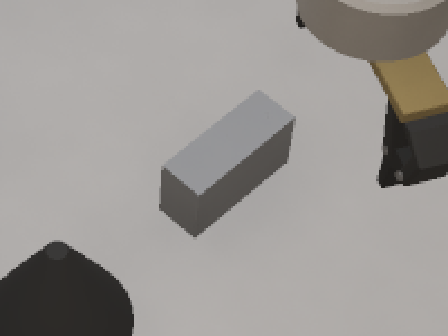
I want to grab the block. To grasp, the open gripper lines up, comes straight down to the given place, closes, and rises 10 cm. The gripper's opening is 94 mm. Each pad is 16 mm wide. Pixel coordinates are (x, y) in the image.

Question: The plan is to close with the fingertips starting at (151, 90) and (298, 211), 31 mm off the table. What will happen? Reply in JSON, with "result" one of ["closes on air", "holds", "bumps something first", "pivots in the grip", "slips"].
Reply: {"result": "holds"}
